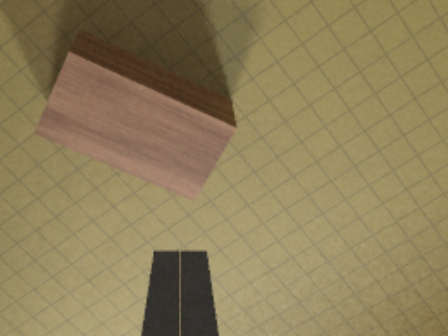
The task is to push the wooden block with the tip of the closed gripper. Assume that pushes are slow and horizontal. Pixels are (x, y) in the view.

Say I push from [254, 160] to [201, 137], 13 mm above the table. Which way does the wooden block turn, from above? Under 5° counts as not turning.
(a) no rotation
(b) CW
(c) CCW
a
